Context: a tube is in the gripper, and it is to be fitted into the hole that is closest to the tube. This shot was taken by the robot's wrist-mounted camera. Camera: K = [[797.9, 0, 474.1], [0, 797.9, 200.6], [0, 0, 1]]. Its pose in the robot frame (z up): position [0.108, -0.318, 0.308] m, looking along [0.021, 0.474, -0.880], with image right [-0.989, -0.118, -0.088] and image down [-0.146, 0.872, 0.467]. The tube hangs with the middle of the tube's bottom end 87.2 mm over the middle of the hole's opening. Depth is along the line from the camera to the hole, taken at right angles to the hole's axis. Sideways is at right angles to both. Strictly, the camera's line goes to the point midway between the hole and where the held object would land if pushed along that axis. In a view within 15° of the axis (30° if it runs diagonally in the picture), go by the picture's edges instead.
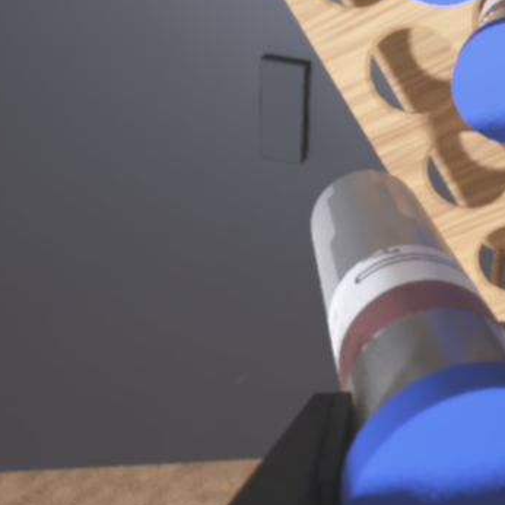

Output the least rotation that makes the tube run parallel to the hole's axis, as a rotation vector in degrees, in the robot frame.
[-13, 18, 0]
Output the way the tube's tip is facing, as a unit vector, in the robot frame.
[0.31, 0.22, -0.93]
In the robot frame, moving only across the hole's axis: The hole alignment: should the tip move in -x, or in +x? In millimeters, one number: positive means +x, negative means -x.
3
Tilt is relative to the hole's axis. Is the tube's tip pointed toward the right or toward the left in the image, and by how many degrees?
Toward the left, 13°
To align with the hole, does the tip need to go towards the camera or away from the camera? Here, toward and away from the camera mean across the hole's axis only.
towards
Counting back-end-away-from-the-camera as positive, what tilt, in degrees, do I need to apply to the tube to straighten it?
18 degrees
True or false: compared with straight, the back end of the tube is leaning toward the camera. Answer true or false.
true
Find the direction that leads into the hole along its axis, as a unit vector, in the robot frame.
[0.00, 0.00, -1.00]
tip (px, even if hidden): (367, 222)
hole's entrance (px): (413, 73)
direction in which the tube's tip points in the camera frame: [-0.25, -0.28, 0.93]
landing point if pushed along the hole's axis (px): (419, 98)
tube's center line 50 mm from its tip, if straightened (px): (313, 350)
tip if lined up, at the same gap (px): (357, 190)
